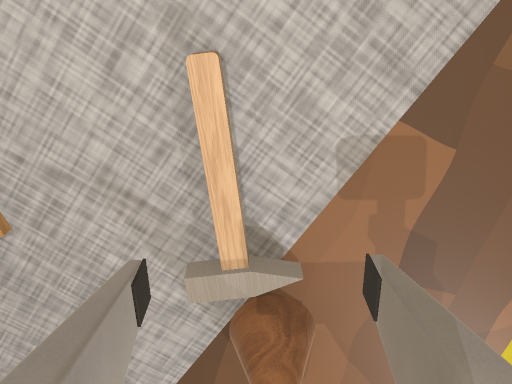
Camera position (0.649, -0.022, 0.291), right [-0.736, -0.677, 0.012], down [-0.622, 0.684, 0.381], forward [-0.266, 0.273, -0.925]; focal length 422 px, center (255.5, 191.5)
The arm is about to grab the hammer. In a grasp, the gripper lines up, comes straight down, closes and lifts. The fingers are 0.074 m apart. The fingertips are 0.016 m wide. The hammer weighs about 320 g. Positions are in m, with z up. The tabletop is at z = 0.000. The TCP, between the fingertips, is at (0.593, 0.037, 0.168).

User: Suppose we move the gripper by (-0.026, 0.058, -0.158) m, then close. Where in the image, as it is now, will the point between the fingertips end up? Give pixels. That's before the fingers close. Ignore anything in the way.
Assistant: (226, 224)

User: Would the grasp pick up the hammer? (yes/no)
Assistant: yes
